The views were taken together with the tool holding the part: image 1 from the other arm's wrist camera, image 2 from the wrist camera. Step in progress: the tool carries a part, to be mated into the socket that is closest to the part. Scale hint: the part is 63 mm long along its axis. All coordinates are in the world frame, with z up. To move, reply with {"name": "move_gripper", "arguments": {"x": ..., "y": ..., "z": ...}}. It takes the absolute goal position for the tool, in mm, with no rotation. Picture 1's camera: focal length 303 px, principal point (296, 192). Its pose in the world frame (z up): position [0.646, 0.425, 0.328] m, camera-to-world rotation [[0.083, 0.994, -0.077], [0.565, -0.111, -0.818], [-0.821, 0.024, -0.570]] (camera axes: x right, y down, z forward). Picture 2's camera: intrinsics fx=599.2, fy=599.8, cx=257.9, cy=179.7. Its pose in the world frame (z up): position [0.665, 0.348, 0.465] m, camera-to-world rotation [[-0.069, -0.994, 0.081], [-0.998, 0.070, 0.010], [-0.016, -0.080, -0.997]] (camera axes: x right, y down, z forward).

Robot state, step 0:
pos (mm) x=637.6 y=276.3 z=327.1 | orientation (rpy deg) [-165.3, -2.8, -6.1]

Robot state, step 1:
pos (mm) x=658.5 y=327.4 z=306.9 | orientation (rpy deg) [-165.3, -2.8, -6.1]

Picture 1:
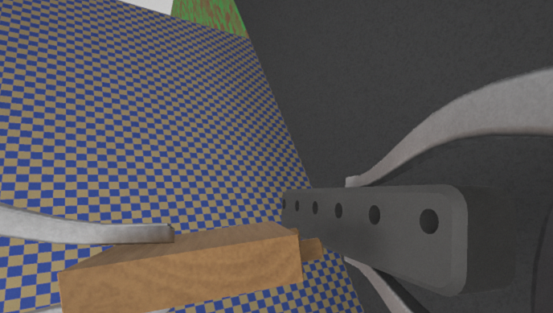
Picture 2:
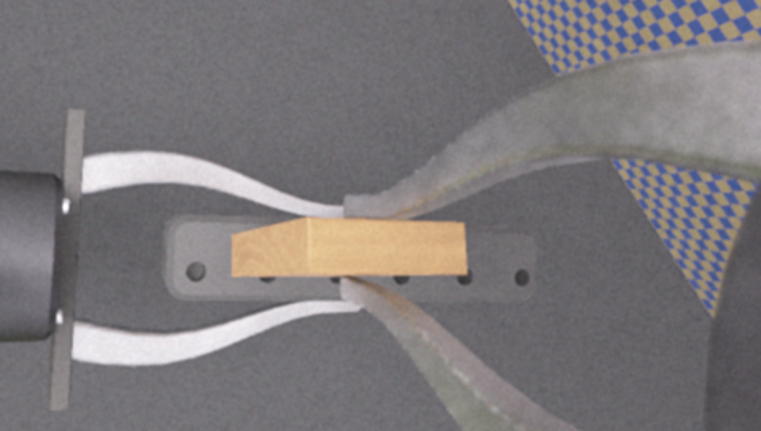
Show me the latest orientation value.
[-165.3, -2.8, -6.1]

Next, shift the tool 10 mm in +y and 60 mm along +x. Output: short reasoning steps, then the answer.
Now at x=658.5 y=327.4 z=306.9
Move by x=60.0 y=10.0 z=0.0
x: 658.5 + 60.0 = 718.5
y: 327.4 + 10.0 = 337.4
z: 306.9 + 0.0 = 306.9
Answer: {"name": "move_gripper", "arguments": {"x": 718.5, "y": 337.4, "z": 306.9}}

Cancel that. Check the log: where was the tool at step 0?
x=637.6 y=276.3 z=327.1

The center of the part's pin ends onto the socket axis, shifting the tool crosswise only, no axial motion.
{"name": "move_gripper", "arguments": {"x": 651.2, "y": 340.0, "z": 309.6}}
